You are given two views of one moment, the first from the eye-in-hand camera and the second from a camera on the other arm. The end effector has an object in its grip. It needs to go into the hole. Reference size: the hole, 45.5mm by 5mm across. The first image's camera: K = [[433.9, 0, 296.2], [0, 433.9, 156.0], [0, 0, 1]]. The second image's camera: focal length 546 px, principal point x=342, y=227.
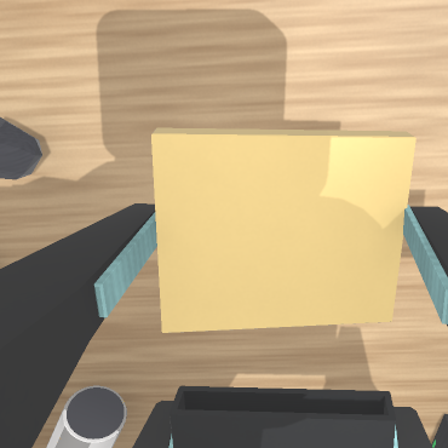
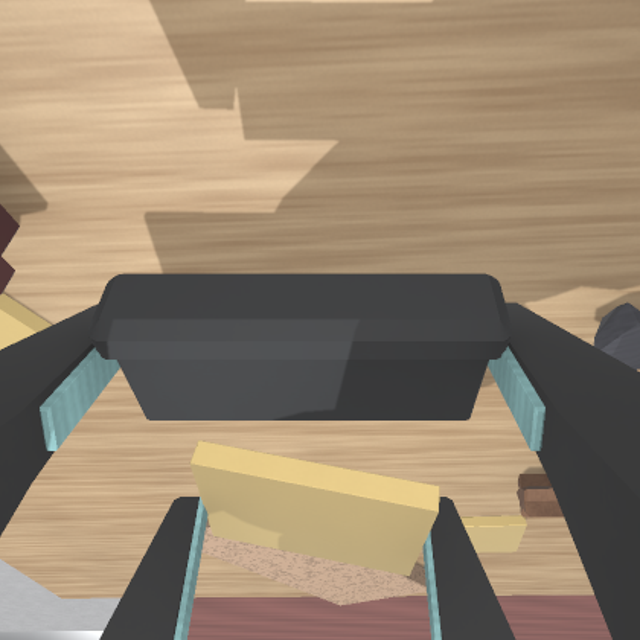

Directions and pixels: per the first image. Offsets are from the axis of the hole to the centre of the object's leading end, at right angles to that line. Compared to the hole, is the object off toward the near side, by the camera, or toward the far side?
Toward the near side, 2.3 mm.
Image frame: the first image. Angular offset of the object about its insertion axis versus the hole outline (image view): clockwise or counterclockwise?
counterclockwise
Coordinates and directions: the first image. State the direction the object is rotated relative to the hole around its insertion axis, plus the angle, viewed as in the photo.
counterclockwise, 10°
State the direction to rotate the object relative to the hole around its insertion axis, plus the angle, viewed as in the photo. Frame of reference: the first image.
clockwise, 10°
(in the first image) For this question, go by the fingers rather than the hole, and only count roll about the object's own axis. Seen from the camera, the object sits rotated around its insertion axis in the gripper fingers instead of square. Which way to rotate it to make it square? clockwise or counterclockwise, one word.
clockwise
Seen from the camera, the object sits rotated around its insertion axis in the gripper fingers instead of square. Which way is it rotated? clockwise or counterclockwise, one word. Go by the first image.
counterclockwise
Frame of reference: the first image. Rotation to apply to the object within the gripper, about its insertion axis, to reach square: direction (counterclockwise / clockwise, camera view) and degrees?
clockwise, 10°
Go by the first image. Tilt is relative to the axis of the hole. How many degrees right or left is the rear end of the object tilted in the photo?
3° right.
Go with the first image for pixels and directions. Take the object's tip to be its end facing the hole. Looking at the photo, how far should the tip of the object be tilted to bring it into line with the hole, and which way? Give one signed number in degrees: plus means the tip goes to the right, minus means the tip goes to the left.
3°
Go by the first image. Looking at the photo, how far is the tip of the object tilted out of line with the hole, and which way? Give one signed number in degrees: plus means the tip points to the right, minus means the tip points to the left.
-3°
